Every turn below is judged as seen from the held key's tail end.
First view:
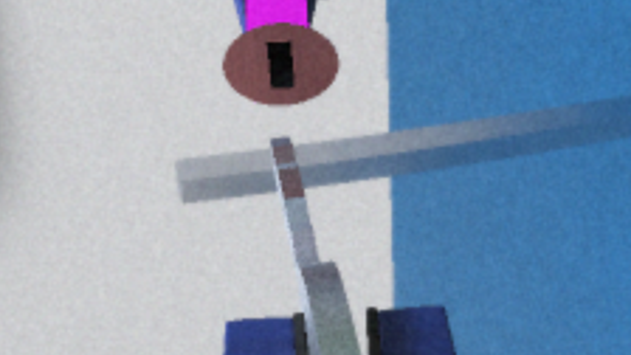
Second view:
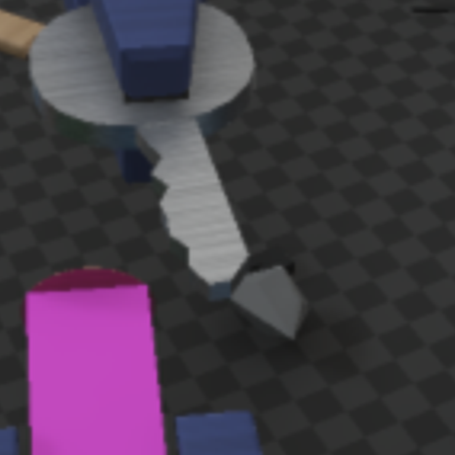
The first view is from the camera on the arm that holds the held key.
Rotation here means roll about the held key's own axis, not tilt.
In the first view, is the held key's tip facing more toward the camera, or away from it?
Away
